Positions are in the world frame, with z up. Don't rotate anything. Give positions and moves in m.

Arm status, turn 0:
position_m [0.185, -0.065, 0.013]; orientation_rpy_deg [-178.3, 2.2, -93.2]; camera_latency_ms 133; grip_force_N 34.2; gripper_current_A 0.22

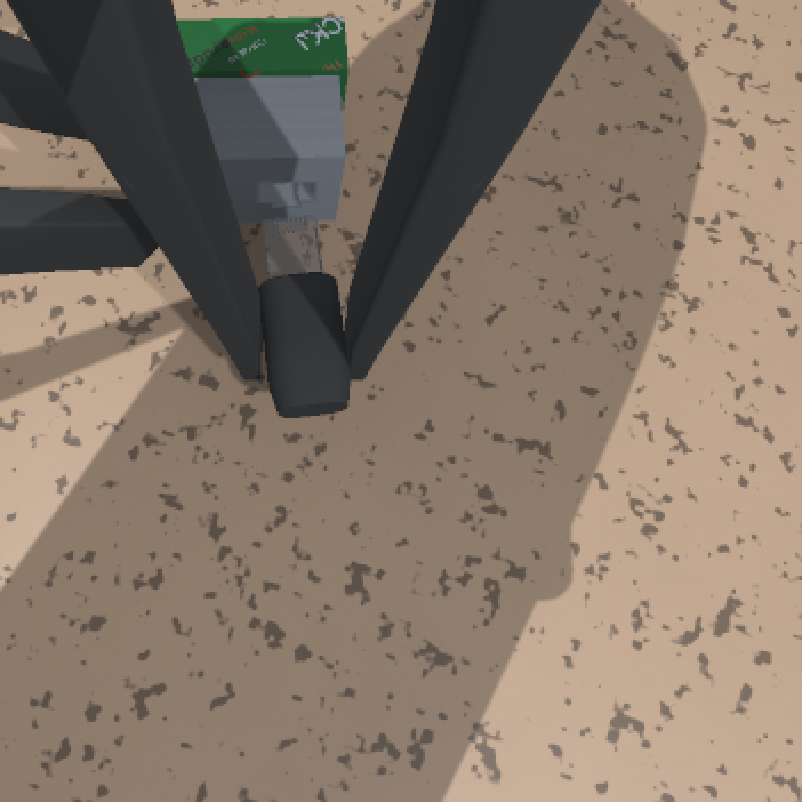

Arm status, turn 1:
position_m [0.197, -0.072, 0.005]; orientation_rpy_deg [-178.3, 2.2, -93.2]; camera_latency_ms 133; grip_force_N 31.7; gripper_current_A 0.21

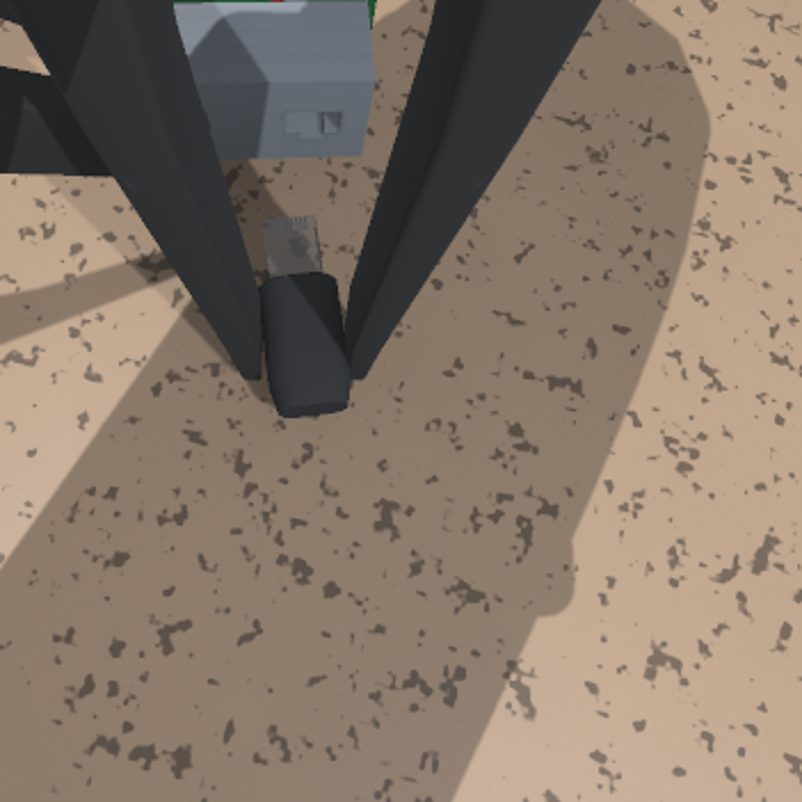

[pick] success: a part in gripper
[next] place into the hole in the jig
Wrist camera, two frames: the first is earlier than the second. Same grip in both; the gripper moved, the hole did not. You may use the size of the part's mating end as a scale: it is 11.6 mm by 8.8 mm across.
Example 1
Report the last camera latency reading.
133 ms

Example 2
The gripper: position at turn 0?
[0.185, -0.065, 0.013]

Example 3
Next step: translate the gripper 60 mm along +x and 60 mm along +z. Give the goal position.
[0.257, -0.072, 0.065]
